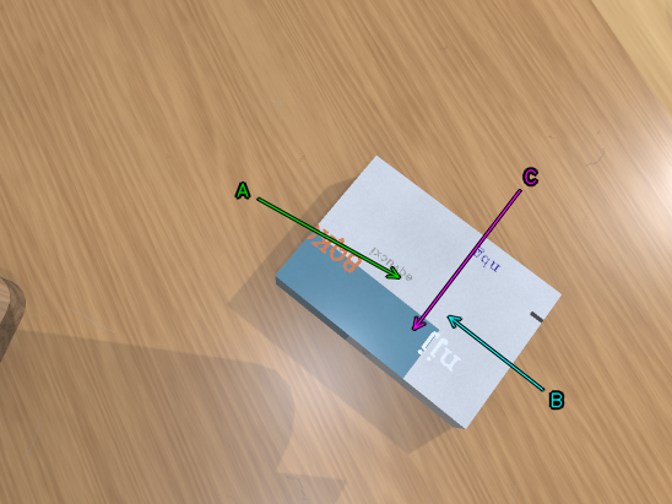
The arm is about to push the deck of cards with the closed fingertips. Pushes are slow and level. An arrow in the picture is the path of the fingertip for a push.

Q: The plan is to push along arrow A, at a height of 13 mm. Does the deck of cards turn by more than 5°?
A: No.
